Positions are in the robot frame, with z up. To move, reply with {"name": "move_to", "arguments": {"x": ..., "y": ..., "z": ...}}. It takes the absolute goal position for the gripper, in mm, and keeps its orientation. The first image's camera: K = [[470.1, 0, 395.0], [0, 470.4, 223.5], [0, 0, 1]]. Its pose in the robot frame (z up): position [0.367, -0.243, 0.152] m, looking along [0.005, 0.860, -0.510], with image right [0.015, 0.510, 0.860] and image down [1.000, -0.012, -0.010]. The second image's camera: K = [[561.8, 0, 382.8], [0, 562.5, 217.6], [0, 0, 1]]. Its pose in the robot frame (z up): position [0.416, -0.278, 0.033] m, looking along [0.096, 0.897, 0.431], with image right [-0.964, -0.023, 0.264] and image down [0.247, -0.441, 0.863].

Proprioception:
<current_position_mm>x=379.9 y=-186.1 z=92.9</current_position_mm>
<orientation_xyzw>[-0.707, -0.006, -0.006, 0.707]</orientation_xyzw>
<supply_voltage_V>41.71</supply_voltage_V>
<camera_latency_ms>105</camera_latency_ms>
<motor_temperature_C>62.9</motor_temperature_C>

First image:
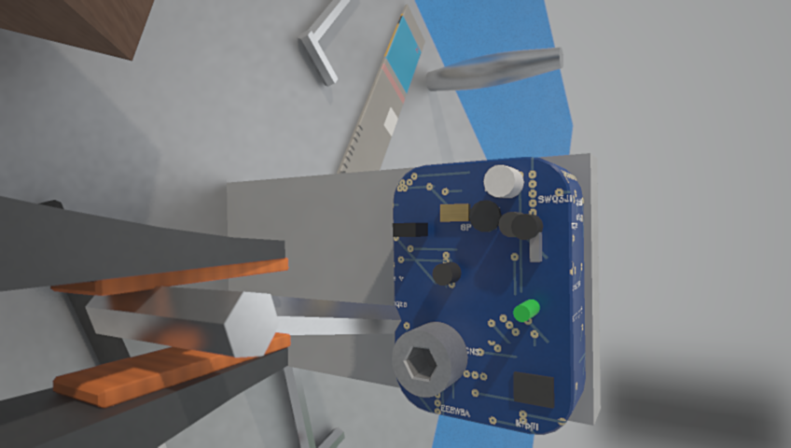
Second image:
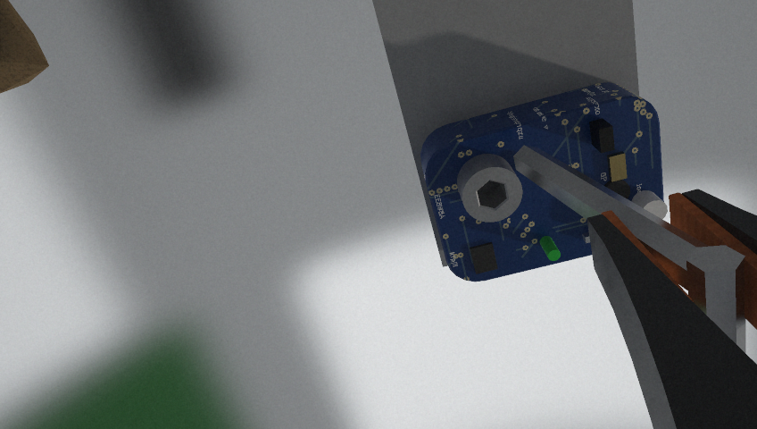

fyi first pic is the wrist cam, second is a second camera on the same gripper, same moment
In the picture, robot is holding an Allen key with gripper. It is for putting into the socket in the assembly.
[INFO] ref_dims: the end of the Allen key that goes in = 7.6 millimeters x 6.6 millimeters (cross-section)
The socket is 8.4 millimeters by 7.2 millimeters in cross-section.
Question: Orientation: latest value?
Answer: [-0.707, -0.006, -0.006, 0.707]
